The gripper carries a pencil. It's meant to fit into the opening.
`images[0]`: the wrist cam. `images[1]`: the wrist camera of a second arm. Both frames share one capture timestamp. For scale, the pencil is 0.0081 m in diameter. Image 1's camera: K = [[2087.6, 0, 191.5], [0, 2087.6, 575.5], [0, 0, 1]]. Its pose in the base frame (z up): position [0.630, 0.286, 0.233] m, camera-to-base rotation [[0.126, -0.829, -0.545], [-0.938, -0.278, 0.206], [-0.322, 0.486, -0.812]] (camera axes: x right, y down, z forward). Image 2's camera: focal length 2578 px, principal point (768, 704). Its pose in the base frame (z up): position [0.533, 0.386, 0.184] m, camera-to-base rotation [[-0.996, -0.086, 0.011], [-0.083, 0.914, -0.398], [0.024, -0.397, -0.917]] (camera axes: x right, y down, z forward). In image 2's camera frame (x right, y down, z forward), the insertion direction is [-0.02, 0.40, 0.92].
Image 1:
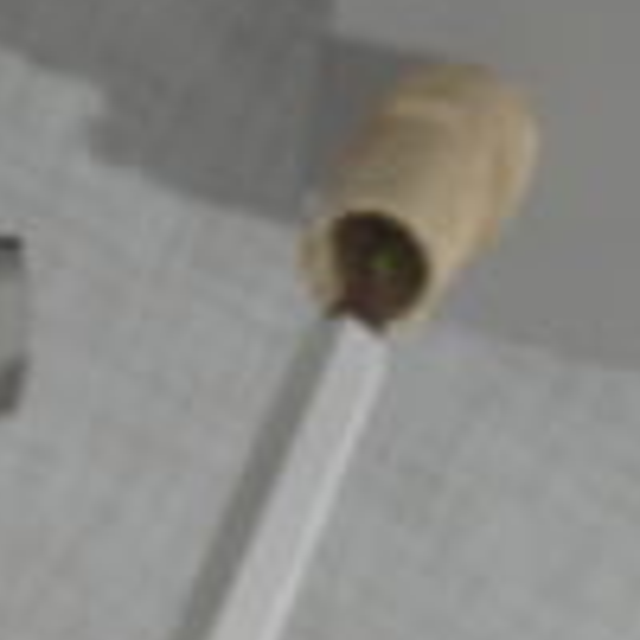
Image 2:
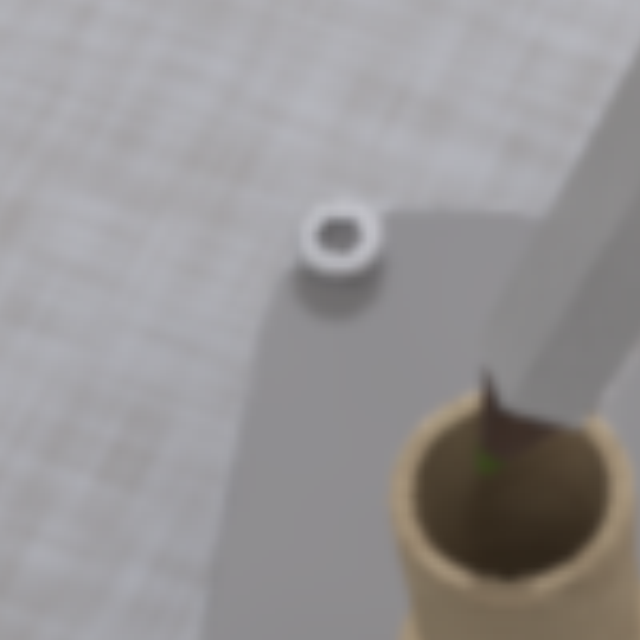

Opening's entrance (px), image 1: (369, 267)
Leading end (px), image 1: (384, 255)
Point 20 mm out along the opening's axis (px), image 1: (309, 353)
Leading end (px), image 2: (484, 466)
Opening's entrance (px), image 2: (511, 491)
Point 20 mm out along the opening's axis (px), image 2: (484, 298)
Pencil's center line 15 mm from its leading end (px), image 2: (563, 338)
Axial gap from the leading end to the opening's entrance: 0.3 mm
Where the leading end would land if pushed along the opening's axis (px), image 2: (484, 469)
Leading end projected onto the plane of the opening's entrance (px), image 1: (385, 254)
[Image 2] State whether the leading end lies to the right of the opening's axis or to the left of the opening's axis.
Left
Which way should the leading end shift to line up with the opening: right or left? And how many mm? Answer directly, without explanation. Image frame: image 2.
1.3 mm right
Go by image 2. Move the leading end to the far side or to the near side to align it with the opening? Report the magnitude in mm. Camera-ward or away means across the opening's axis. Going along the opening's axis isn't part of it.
1.6 mm to the near side
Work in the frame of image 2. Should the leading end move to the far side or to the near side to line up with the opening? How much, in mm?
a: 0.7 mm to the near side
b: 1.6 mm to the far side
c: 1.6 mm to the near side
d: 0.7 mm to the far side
c
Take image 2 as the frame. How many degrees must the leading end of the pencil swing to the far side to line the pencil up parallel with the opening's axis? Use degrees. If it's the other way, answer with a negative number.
-4
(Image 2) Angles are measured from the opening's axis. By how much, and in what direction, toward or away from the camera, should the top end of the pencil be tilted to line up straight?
4° away from the camera
